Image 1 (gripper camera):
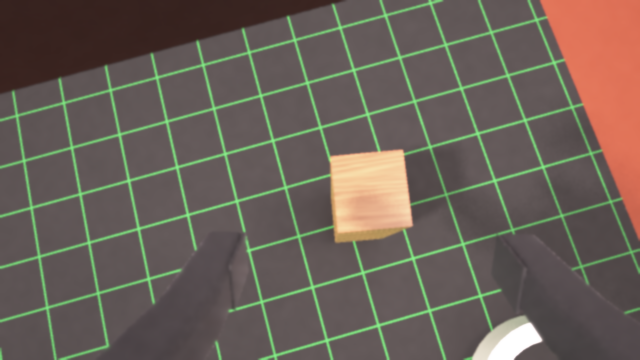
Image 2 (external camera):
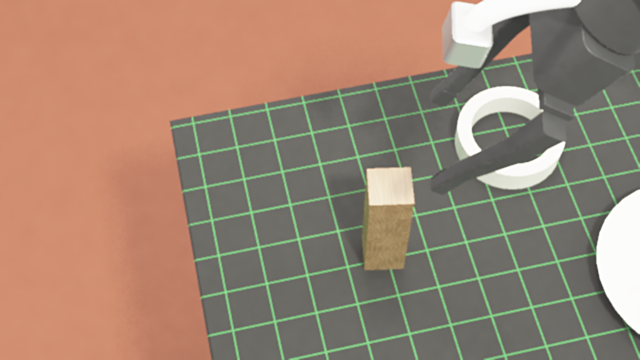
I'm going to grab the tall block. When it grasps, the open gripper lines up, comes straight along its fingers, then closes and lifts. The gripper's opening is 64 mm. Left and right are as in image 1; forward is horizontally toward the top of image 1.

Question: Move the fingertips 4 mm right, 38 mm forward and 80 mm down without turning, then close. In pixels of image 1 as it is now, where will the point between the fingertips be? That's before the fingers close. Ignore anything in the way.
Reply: [362, 170]

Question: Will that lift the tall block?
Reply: Yes
